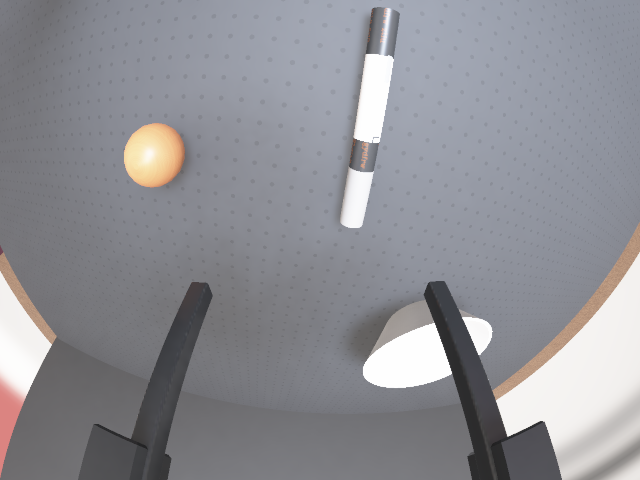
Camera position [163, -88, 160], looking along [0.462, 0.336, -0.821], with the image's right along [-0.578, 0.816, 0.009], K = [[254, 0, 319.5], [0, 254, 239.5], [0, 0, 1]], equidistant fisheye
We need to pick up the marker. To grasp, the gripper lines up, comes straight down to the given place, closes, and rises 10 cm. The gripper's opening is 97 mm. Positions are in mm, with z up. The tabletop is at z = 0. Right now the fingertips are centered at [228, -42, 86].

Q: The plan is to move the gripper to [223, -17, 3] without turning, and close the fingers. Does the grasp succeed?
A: Yes.

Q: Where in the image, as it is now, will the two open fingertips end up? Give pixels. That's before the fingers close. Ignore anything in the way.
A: [283, 218] and [414, 218]
